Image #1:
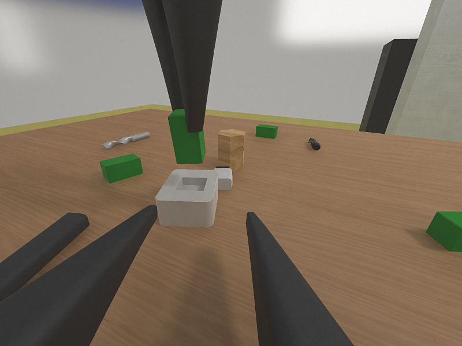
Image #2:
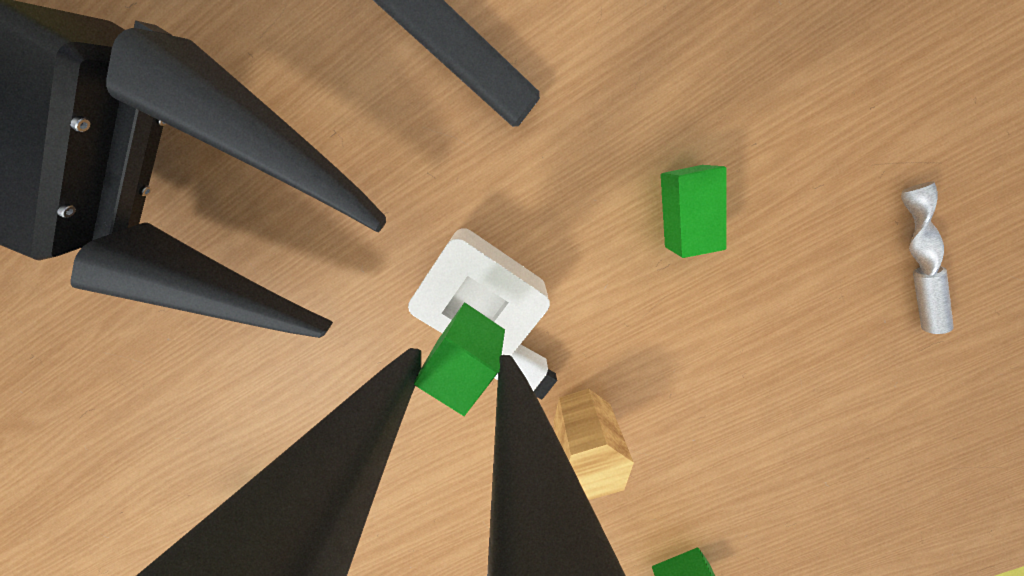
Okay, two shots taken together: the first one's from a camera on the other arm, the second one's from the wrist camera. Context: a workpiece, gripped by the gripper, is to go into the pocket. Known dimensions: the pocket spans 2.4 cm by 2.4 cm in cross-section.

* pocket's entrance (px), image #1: (192, 183)
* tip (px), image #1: (192, 158)
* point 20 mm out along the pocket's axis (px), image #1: (190, 163)
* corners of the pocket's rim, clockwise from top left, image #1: (182, 177), (207, 177), (203, 190), (175, 190)
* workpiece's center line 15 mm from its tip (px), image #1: (189, 141)
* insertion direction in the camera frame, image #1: [-0.02, 0.90, 0.44]
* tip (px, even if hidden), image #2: (471, 333)
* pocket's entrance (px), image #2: (474, 308)
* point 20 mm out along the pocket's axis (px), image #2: (470, 326)
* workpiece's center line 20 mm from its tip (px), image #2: (464, 353)
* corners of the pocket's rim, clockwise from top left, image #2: (467, 275), (508, 302), (481, 338), (441, 313)
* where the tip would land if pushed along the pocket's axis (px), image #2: (476, 311)
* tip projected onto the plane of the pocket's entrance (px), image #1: (193, 182)
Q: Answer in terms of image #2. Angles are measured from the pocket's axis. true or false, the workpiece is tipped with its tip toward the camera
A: false
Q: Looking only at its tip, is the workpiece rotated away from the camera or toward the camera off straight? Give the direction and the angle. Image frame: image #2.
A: Away from the camera, 4.7°
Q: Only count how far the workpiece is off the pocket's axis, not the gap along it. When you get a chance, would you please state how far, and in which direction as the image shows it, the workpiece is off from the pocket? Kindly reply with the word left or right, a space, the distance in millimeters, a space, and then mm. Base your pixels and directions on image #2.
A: right 1.0 mm
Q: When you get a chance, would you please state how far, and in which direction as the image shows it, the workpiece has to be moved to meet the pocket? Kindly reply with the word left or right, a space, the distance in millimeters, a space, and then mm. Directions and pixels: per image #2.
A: left 1.0 mm
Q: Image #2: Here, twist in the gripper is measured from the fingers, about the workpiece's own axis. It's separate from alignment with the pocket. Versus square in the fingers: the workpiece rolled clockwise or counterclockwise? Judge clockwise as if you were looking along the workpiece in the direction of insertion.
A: clockwise
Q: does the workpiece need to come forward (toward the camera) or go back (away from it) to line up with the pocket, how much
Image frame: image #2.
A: forward, 1.6 mm
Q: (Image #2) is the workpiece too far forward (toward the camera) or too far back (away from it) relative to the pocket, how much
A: too far back, 1.6 mm
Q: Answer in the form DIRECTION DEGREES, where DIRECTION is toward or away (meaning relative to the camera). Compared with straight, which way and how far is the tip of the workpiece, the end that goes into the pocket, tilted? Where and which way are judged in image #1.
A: away 4.3
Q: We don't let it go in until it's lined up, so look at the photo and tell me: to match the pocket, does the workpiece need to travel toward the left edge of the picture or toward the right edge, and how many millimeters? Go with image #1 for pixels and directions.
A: Toward the left edge, 1.4 mm
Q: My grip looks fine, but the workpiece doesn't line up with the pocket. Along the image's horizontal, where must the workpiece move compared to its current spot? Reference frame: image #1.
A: To the left of it.
